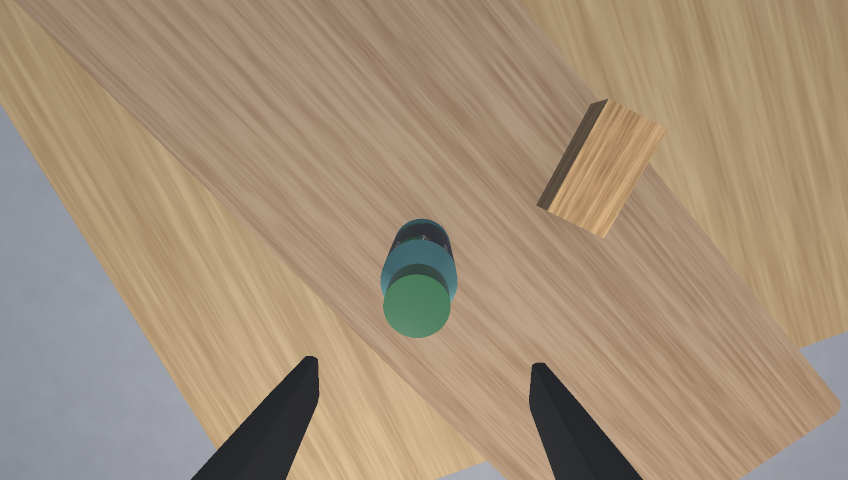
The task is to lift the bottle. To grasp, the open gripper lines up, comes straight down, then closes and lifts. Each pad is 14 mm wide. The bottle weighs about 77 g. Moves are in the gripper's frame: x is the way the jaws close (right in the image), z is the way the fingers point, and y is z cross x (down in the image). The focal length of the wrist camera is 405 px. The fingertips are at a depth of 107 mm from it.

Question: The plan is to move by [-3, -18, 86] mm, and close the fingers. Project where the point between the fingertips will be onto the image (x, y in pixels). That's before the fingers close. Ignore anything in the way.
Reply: [421, 242]

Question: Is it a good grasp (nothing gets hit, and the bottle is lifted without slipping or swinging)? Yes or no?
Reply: No

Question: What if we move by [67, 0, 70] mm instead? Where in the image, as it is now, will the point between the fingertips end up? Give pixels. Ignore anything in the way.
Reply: [580, 295]

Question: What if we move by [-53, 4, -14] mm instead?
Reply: [197, 420]

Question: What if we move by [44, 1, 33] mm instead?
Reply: [552, 333]

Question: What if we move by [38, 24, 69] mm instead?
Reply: [512, 346]

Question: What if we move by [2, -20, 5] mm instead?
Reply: [432, 301]

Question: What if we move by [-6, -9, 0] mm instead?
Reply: [401, 349]

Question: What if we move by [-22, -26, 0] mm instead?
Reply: [340, 285]
